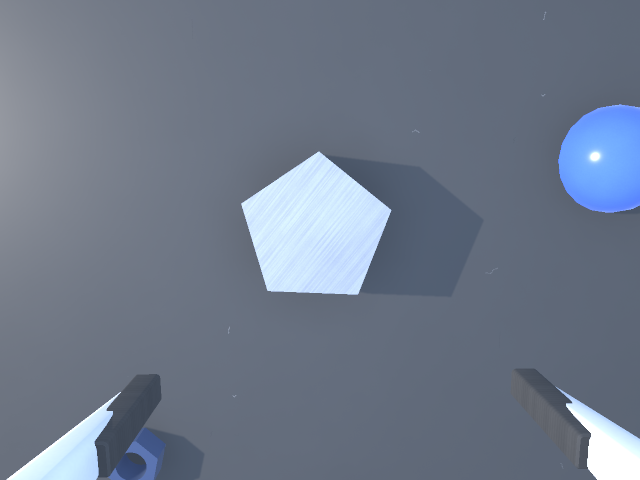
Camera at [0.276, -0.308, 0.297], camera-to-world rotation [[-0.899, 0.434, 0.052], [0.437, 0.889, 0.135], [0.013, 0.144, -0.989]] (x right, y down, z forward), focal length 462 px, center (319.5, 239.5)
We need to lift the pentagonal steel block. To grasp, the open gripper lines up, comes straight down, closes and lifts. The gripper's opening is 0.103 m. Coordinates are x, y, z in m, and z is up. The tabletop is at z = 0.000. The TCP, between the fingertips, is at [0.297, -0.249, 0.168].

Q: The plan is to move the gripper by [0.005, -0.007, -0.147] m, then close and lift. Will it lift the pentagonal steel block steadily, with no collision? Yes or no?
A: No

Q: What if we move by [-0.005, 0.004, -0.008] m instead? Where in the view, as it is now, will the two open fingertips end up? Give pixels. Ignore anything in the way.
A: [191, 380] and [520, 375]

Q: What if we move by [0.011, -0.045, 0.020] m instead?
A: [3, 285] and [431, 280]
